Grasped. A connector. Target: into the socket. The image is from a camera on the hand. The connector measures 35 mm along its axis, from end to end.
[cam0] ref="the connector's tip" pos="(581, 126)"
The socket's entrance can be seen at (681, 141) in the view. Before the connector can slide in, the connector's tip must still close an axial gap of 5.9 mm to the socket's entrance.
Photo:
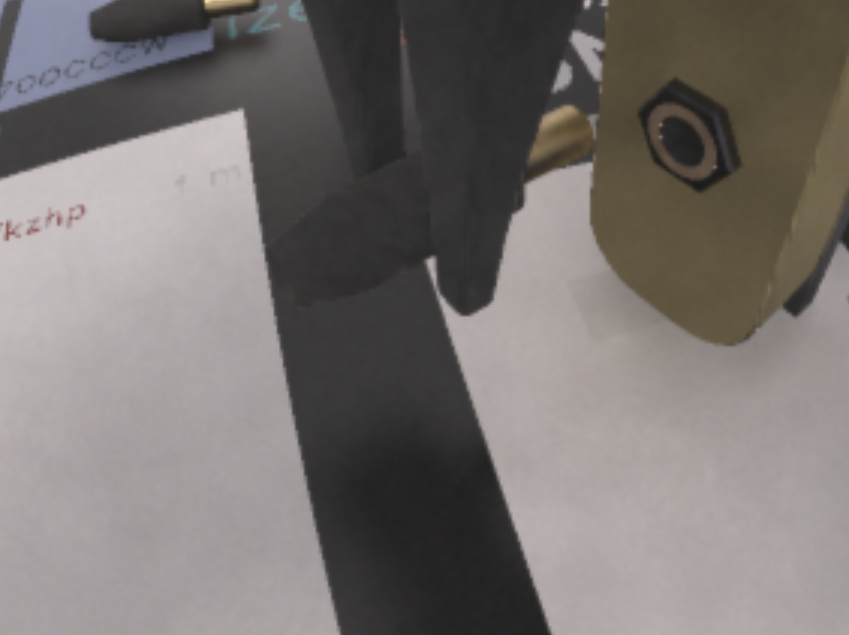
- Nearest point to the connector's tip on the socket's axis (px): (645, 168)
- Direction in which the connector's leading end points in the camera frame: [0.81, -0.47, 0.36]
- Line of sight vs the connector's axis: 57.5°
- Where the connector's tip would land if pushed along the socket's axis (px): (618, 102)
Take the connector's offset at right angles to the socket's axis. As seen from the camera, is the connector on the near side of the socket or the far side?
far
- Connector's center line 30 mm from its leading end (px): (326, 254)
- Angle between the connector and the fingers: 90.0°
